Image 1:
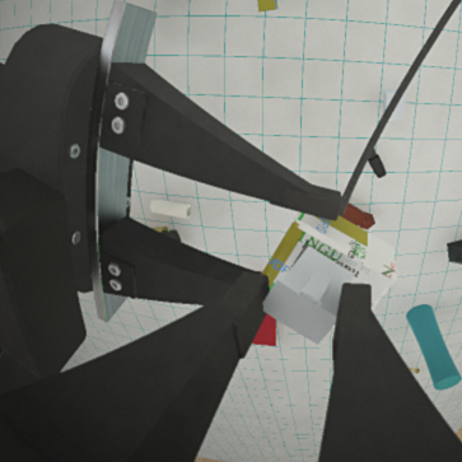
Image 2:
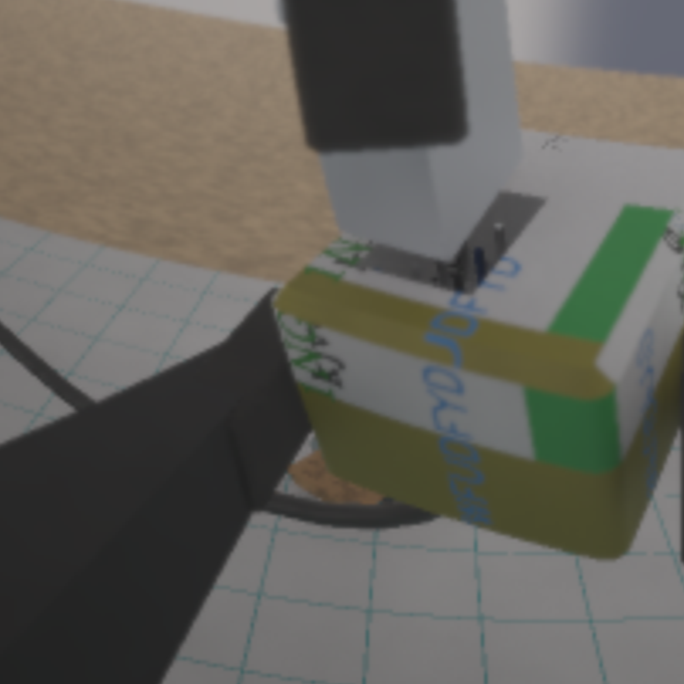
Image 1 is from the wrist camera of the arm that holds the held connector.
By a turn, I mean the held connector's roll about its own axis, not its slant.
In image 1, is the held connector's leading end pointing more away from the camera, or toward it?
Away

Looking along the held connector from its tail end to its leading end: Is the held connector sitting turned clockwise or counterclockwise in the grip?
Clockwise
